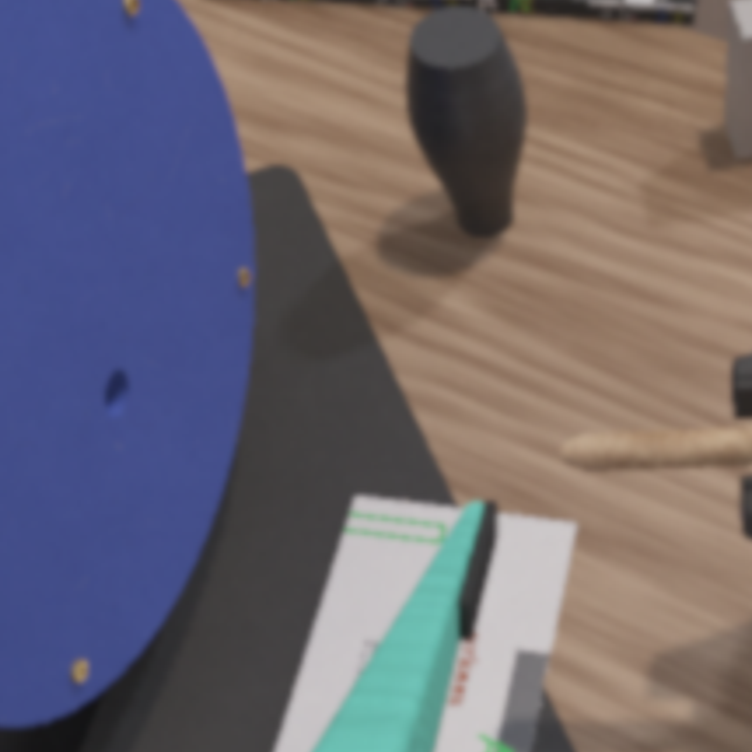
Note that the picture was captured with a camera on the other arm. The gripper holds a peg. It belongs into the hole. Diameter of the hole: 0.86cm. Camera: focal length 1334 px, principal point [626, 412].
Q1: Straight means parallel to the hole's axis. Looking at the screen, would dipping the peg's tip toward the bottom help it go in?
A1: No
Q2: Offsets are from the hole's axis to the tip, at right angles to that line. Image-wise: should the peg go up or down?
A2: Up
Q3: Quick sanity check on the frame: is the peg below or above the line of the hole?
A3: Below
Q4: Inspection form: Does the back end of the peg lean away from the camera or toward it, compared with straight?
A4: The back end leans 5° away from the camera.
